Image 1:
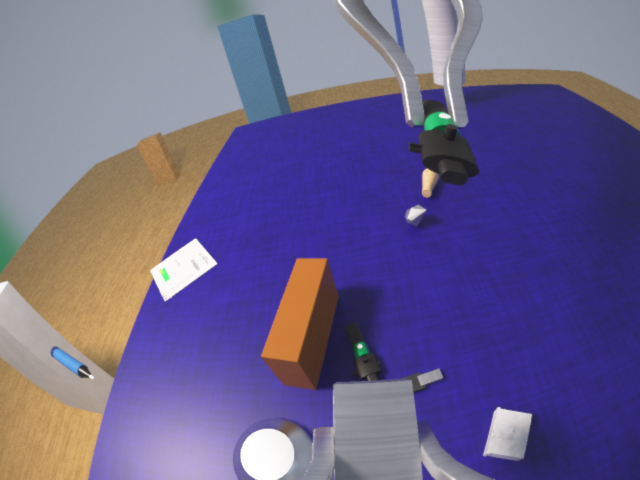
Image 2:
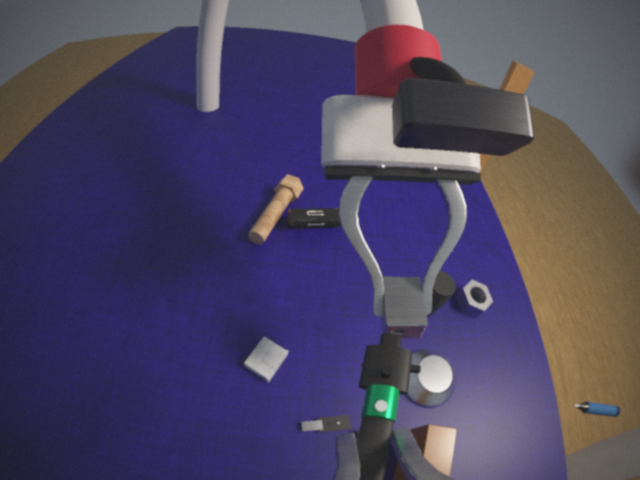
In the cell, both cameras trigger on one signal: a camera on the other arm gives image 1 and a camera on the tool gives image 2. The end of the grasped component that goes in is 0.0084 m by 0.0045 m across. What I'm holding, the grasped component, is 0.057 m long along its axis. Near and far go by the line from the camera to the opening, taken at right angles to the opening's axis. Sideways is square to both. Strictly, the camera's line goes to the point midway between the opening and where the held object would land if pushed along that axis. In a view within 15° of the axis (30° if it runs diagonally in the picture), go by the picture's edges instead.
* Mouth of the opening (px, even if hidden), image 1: [382, 386]
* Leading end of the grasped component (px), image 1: [454, 178]
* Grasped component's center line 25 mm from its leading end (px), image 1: [443, 137]
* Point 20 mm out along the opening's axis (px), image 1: [377, 336]
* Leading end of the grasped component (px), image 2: [391, 336]
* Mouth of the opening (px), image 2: [398, 331]
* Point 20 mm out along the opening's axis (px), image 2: [401, 360]
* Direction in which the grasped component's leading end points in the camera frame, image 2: [0.24, -0.68, 0.69]
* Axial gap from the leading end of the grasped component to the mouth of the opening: 36.0 mm
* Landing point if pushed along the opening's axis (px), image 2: [385, 267]
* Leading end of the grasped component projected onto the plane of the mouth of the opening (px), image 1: [503, 282]

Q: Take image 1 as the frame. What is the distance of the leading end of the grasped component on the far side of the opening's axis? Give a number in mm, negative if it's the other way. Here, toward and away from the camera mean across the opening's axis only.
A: -52.1

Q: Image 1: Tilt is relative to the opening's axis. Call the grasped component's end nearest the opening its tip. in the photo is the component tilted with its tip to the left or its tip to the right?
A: left

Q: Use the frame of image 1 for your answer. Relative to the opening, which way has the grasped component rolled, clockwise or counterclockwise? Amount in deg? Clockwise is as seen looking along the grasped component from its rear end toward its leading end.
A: 3° counterclockwise

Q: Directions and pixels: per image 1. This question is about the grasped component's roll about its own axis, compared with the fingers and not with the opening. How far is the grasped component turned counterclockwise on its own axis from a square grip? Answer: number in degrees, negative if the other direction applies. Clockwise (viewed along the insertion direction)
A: +3

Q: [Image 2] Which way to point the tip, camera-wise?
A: Toward the camera.

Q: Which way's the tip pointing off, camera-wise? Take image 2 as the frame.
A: Away from the camera.
